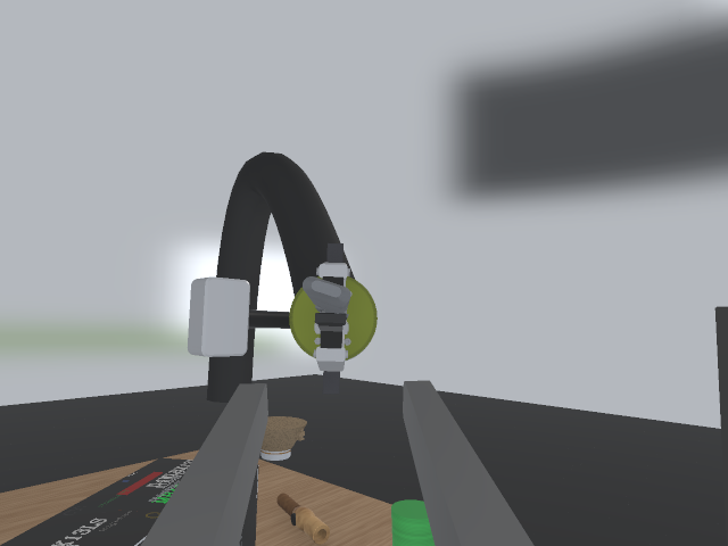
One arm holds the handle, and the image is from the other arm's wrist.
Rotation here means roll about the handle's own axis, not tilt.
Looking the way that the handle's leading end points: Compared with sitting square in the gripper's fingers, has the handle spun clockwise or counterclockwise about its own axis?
counterclockwise
